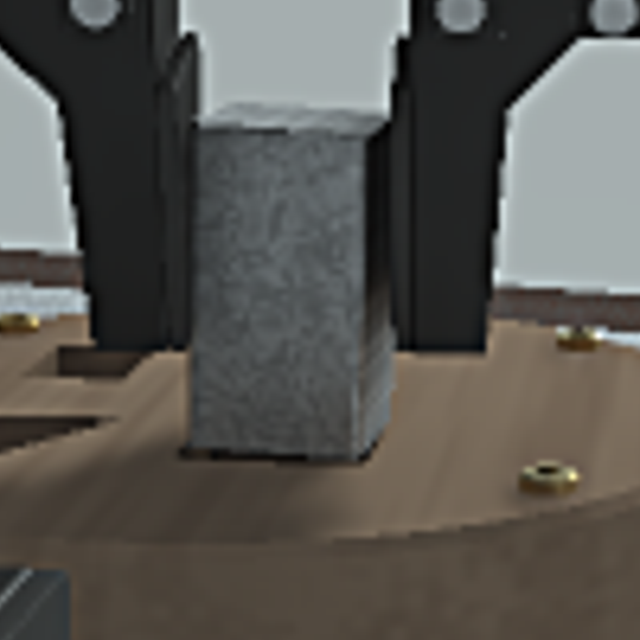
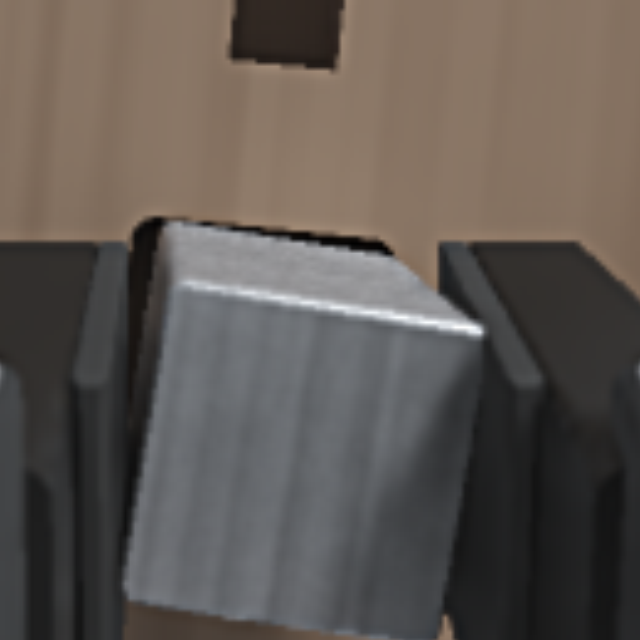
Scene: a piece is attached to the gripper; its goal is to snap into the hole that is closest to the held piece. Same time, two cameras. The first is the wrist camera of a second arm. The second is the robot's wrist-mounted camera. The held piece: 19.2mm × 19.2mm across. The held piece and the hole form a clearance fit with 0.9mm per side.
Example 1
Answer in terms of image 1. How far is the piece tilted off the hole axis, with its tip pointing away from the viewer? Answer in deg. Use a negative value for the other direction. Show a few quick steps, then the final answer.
If it were straight, the piece would be seen about 75° from end-on
It's seen about 75° from end-on
Its tail end leans 75 - 75 = 0°
Answer: 0
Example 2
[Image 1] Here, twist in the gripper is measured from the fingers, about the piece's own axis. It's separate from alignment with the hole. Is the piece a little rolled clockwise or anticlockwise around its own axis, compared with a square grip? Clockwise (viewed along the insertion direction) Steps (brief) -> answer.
Across its tip, its midline runs from x=208, y=425 to x=376, y=439
Square in the fingers, that would run from x=205, y=429 to x=378, y=435
So it's rolled about 9° clockwise
Answer: clockwise
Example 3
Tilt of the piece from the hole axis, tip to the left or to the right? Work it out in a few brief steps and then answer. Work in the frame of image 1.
Tip at x=292, y=432
30 mm back along its center line: x=297, y=165
If it were straight, that would be at x=288, y=165
The difference has a component of 9.0 px to the right
At about 9.29 px/mm, that's 9.0 / 9.29 = 1.0 mm
Its tail end leans asin(1.0 / 30) = 2° that way, so its tip points to the left
Answer: left
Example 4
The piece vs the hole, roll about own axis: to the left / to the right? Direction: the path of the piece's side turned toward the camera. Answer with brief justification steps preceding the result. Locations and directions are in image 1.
Across its tip, its midline runs from x=208, y=425 to x=376, y=439
Matched to the hole, that would run from x=207, y=427 to x=377, y=438
So it's rolled about 4° to the left
Answer: left
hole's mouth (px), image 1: x=285, y=437
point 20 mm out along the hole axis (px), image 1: x=282, y=261
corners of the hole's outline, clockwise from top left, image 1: x=211, y=412, x=389, y=417, x=365, y=465, x=171, y=459
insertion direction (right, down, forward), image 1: [-0.02, 0.97, 0.26]
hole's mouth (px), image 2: x=252, y=360
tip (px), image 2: x=262, y=359
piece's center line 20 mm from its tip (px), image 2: x=284, y=412
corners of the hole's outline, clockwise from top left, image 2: x=132, y=214, x=399, y=241, x=371, y=505, x=106, y=478
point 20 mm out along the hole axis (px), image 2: x=261, y=409
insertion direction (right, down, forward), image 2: [0.00, -0.04, 1.00]
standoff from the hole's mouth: 0.6 mm
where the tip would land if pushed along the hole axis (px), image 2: x=262, y=358
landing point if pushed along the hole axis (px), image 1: x=292, y=437
